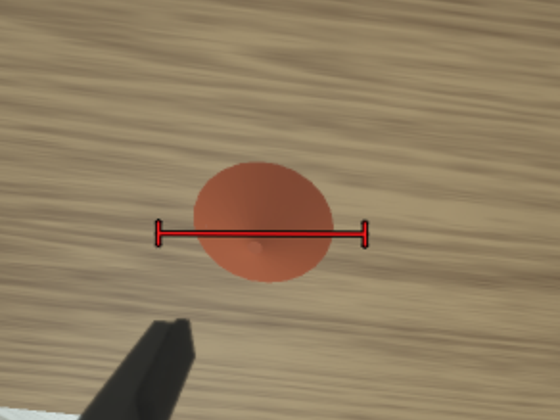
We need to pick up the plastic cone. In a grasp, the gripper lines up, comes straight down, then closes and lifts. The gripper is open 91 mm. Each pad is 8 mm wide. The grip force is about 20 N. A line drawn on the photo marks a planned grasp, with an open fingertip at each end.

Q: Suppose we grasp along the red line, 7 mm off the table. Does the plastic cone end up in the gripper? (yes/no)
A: no
